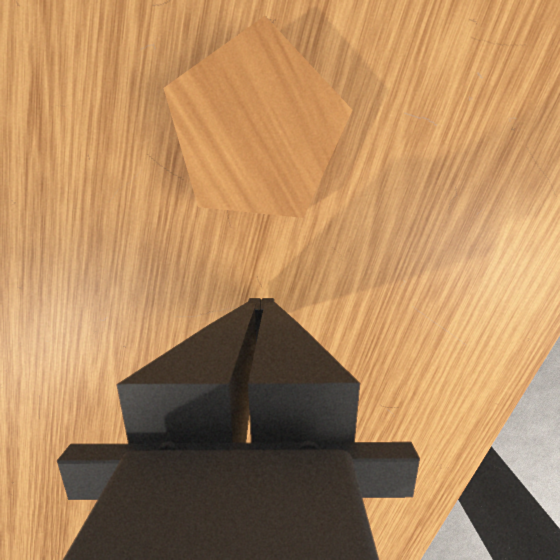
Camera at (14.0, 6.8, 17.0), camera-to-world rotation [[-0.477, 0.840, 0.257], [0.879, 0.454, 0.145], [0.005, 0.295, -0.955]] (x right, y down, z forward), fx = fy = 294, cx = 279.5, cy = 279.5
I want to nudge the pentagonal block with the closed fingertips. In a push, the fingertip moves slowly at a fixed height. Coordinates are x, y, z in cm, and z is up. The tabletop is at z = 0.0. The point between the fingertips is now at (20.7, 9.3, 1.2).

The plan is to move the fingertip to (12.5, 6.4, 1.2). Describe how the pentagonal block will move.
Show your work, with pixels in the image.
The push goes from (261, 314) to (285, 155).
In the image, it goes mostly up.
The center of mass is at (258, 137).
The push's line passes right of the center of mass.
Pushing up, right of the center of mass, turns it counterclockwise.
Answer: It slides, and turns counterclockwise by about 15° (seen from above).

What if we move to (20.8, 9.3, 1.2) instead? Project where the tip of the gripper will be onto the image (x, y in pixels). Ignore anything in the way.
(260, 317)

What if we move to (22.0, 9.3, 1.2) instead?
(251, 332)
